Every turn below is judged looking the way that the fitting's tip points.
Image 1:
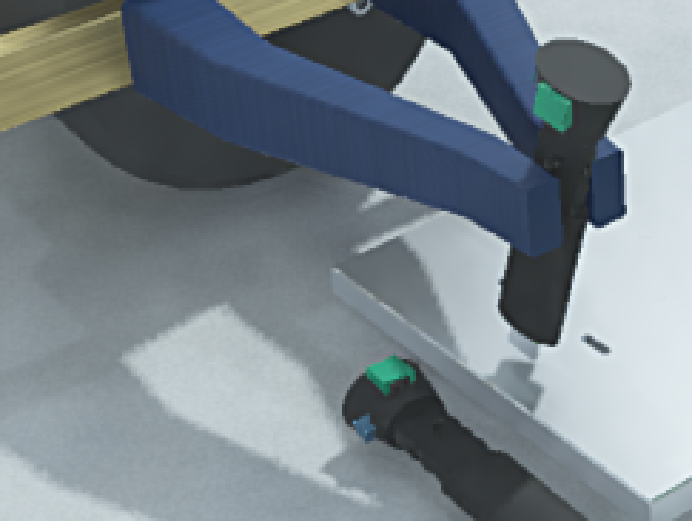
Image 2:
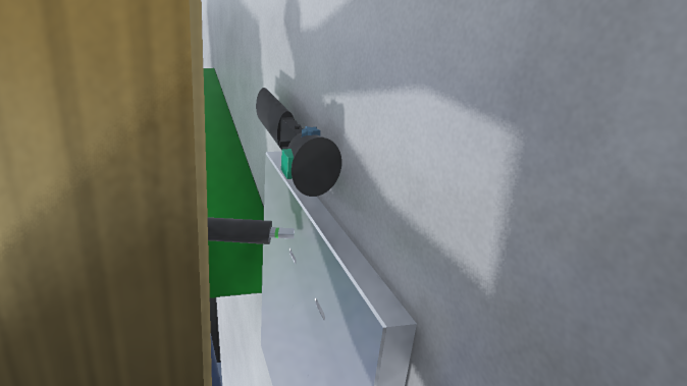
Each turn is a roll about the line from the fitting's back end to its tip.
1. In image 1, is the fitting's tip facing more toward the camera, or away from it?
away
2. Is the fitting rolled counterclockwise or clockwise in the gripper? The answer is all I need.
counterclockwise
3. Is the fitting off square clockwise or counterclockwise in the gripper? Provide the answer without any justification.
counterclockwise
